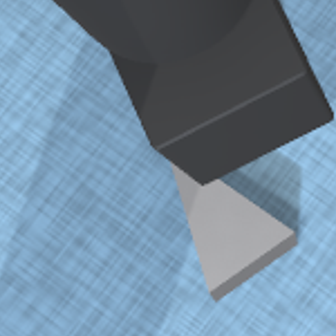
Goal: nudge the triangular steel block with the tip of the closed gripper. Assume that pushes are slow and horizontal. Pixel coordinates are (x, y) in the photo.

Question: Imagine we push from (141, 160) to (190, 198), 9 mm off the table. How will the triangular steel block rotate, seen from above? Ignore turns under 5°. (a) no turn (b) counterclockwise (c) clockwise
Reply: c
